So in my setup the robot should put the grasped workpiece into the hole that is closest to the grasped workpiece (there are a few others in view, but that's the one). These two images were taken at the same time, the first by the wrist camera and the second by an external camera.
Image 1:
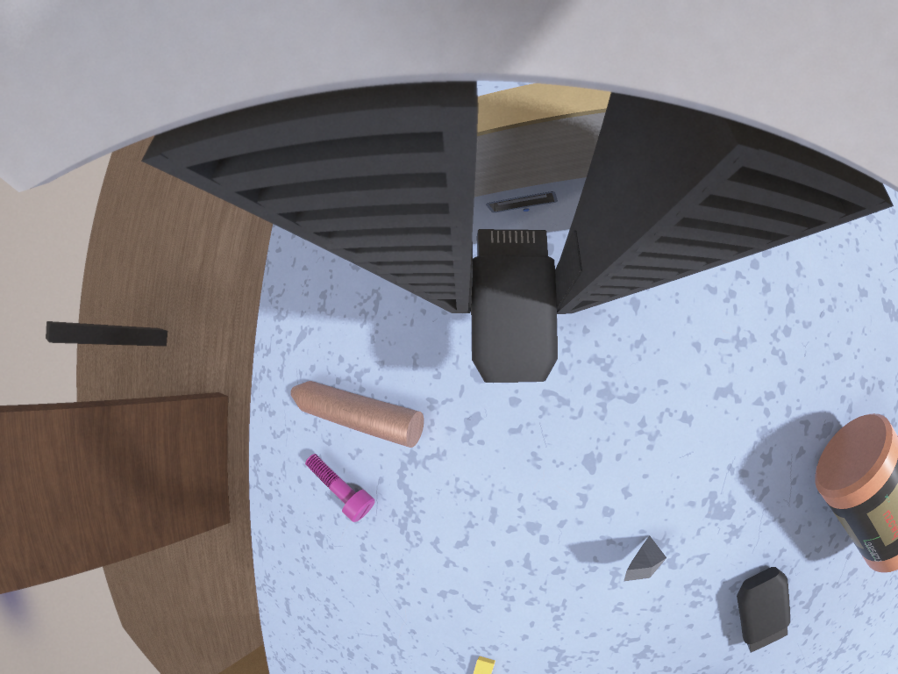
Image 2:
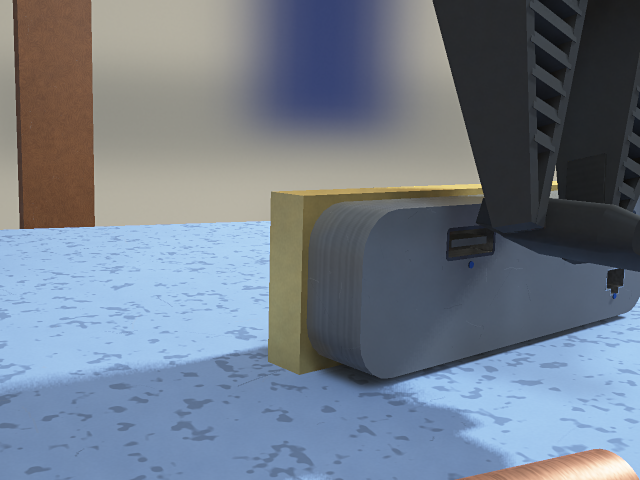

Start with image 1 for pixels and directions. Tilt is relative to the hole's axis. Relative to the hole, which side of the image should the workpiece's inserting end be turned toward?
Left
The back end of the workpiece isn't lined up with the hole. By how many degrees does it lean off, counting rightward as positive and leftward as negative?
-4°
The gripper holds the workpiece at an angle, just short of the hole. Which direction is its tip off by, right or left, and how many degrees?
Right, 4 degrees
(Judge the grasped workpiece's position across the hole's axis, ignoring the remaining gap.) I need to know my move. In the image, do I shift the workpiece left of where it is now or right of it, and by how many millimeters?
Right of it, 4.5 mm
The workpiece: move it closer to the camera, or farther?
Farther
